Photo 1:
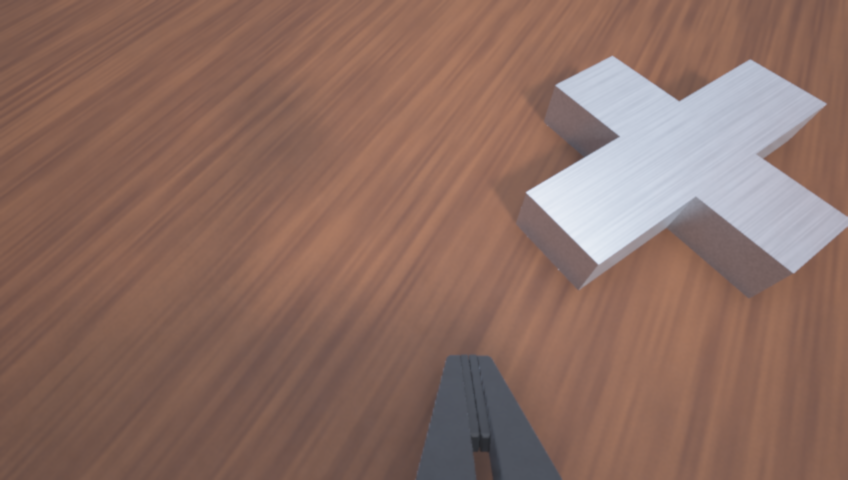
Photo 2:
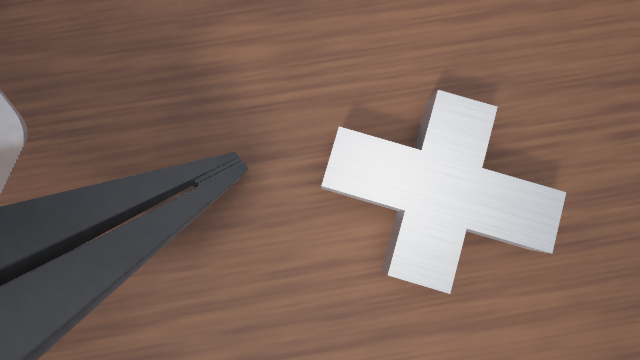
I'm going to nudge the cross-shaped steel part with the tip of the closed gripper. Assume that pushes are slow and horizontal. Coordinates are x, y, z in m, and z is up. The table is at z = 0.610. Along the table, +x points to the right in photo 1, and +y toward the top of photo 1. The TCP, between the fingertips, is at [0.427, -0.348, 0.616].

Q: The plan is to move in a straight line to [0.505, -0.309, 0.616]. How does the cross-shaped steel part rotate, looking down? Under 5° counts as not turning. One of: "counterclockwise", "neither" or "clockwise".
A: counterclockwise
